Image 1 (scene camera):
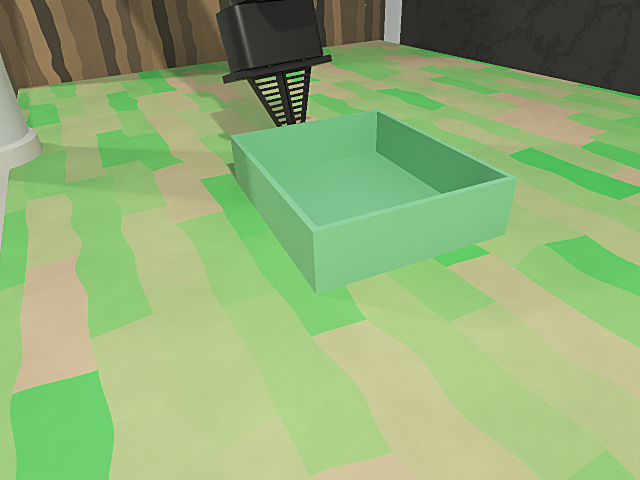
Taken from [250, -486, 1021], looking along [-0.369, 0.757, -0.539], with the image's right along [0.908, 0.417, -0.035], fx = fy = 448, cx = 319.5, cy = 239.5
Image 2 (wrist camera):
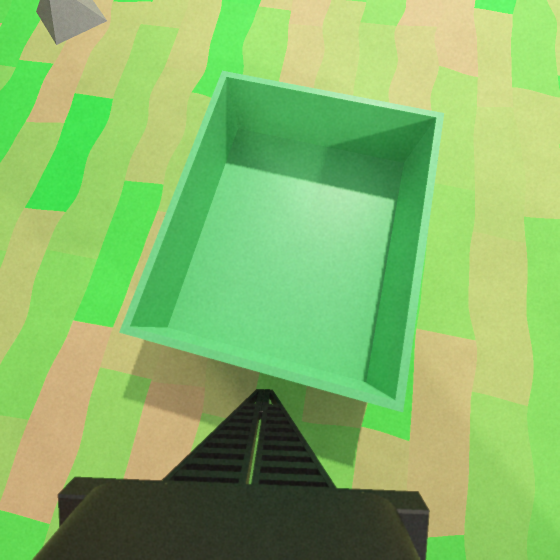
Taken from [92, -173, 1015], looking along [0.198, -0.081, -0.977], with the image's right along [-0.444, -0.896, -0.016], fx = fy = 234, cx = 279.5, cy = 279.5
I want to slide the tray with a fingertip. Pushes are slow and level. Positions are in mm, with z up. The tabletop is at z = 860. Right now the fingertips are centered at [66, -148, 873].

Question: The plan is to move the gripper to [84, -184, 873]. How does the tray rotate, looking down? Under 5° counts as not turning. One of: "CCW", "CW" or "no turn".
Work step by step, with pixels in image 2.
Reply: The push goes from [264, 392] to [306, 335].
In image 2, it goes mostly up.
The center of mass is at [294, 233].
The push's line passes right of the center of mass.
Pushing up, right of the center of mass, turns it counterclockwise.
Answer: CCW
